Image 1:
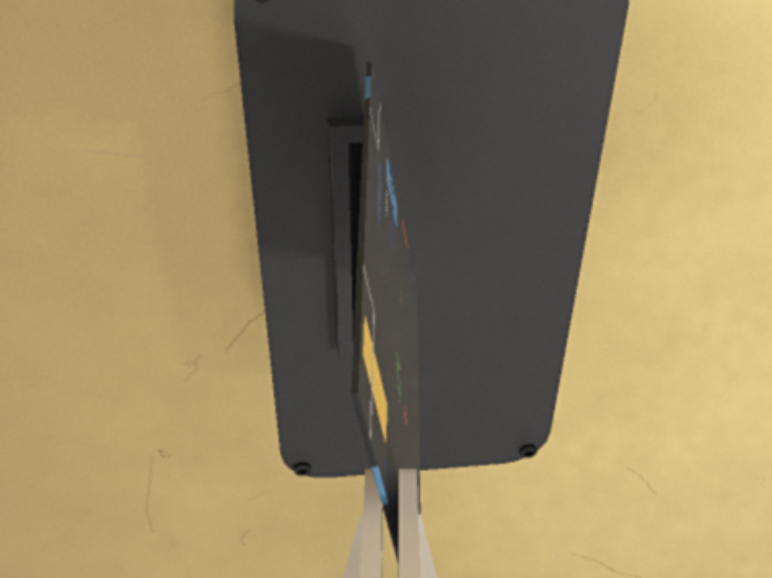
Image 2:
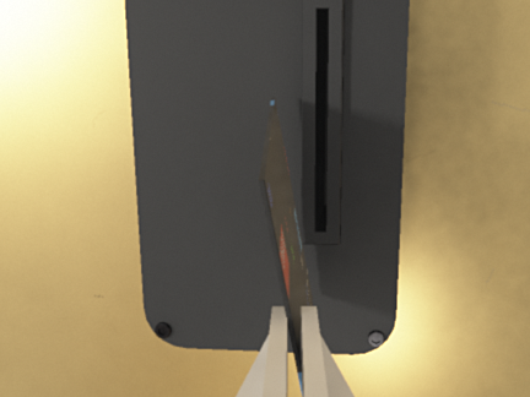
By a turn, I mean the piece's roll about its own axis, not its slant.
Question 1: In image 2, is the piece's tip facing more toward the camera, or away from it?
away
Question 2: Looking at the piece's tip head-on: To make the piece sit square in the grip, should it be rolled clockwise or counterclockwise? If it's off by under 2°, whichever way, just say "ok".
counterclockwise
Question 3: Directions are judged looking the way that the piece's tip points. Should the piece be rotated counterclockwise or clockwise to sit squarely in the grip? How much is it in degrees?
clockwise, 10.0°
